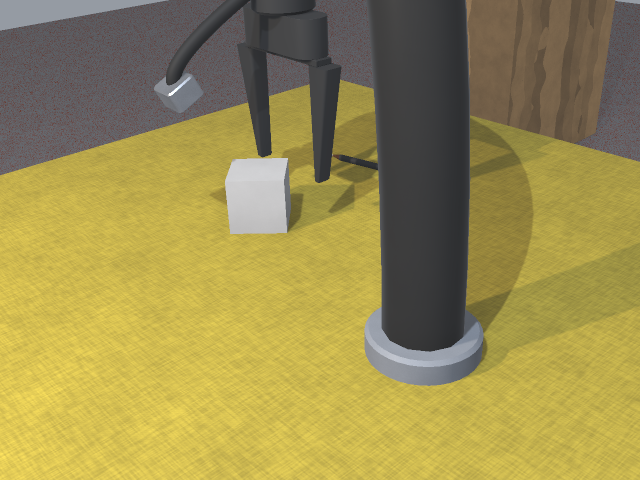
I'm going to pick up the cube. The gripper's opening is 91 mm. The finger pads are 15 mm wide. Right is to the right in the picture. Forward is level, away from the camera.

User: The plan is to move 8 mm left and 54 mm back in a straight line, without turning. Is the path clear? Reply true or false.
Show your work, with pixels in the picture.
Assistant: Path of the gripper's tip: (292, 167) to (282, 189)
Height above the table: 47 mm to 47 mm
After 31 mm, a finger hits the cube at (254, 158).
Answer: false
